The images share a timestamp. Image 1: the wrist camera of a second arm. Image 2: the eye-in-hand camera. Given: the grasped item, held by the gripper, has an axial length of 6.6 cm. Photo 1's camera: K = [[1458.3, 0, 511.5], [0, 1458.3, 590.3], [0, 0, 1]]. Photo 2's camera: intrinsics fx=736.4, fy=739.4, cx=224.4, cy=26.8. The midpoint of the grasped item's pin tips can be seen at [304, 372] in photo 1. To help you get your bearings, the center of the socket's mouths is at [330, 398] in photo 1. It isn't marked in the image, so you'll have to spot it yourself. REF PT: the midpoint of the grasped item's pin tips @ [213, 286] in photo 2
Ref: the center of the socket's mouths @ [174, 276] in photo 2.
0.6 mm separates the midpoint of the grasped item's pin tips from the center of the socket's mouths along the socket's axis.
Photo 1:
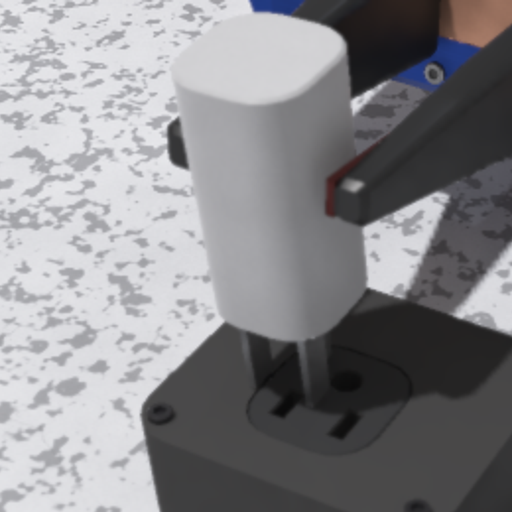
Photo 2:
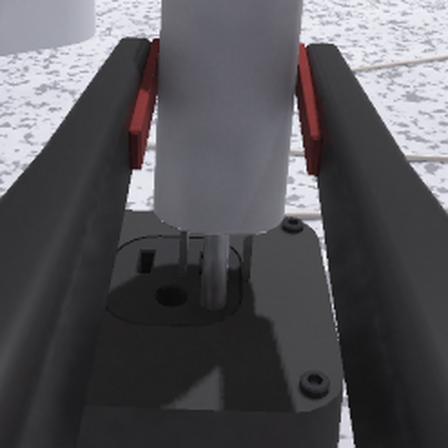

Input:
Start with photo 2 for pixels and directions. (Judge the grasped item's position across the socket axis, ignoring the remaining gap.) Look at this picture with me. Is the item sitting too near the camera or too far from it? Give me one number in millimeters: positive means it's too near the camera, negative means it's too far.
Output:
+3.7 mm
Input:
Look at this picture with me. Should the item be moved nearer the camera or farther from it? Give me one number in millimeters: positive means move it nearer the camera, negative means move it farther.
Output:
-3.7 mm
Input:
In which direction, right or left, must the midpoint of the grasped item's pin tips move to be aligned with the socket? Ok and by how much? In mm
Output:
7.7 mm left
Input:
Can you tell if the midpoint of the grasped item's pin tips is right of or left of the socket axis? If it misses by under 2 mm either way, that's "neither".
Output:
Right
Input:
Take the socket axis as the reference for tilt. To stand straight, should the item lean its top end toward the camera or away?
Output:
toward
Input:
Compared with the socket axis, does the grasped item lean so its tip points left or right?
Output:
Left
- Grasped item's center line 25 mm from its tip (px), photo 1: [288, 265]
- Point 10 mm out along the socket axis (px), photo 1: [327, 356]
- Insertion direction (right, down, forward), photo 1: [-0.04, 0.67, 0.74]
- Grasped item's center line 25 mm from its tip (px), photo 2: [221, 168]
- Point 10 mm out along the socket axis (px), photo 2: [175, 232]
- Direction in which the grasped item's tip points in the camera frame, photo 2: [-0.06, 0.97, 0.25]
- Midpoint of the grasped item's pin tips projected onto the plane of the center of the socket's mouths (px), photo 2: [213, 288]
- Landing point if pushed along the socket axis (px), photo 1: [304, 375]
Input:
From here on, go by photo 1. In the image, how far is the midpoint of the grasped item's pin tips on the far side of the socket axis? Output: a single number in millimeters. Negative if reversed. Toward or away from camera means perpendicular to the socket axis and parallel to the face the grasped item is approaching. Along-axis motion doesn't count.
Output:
7.2
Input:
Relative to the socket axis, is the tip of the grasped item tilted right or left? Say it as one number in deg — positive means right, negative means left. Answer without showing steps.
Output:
2
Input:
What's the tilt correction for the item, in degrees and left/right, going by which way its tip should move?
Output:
2° left
